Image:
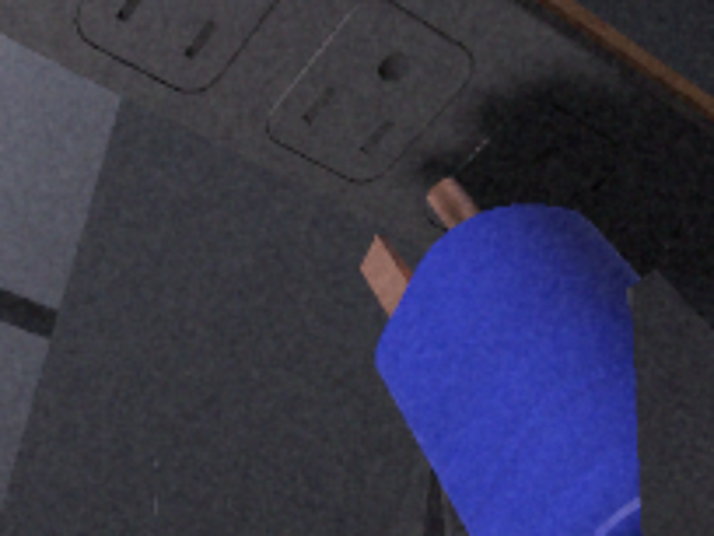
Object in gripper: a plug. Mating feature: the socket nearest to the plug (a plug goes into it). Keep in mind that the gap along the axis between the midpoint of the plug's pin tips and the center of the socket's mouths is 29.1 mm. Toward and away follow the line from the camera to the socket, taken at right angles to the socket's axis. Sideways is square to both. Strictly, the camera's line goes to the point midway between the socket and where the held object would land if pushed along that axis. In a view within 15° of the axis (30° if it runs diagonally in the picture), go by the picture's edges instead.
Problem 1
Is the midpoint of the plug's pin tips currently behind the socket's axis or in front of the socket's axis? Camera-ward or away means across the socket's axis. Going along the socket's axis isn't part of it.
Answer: Behind
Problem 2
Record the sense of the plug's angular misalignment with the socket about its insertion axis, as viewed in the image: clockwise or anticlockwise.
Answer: anticlockwise
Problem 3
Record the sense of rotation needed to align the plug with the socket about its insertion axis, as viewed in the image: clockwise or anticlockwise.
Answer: clockwise
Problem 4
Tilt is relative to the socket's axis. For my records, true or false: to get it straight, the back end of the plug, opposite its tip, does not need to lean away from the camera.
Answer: True
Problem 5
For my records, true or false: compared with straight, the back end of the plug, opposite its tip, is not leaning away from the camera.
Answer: False
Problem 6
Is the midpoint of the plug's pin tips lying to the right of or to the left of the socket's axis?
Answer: Left
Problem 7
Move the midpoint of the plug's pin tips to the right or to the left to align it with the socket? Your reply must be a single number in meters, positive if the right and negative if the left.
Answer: 0.0031
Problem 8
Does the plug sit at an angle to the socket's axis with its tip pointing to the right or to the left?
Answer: Left
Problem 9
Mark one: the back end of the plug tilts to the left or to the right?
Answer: right
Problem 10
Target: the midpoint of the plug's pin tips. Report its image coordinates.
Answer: (425, 224)
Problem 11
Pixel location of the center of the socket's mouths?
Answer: (369, 96)
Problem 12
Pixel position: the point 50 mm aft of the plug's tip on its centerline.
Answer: (628, 511)
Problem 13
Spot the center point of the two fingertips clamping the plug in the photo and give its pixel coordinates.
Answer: (570, 381)
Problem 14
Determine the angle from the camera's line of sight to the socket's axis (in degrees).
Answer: 36°
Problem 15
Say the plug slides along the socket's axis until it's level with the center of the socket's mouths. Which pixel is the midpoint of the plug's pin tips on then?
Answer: (360, 119)
